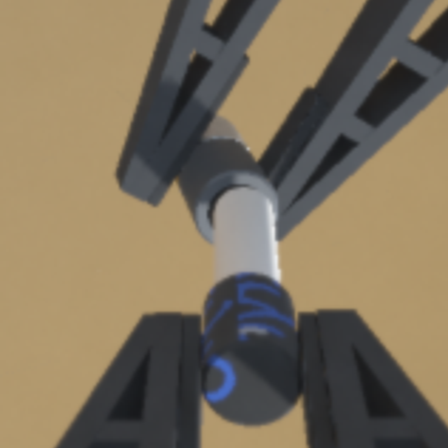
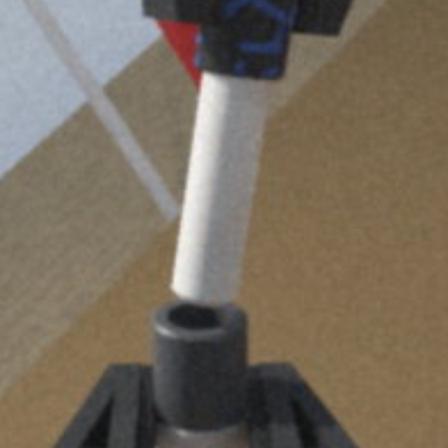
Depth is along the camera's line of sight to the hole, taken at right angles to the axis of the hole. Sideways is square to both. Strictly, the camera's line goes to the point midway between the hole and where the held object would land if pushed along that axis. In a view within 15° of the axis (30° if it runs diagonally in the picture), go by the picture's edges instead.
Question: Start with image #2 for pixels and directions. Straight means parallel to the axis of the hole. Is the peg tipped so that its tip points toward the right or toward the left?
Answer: Its tip points toward the left.
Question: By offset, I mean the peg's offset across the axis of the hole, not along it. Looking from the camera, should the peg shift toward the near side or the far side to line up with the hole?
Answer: Far side
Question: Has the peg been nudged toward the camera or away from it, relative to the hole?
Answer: Toward it
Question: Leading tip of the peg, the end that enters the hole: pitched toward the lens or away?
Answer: Toward the lens
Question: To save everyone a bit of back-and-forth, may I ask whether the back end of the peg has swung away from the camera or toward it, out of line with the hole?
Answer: Away
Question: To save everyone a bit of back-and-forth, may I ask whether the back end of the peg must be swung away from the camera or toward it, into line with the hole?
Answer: Toward
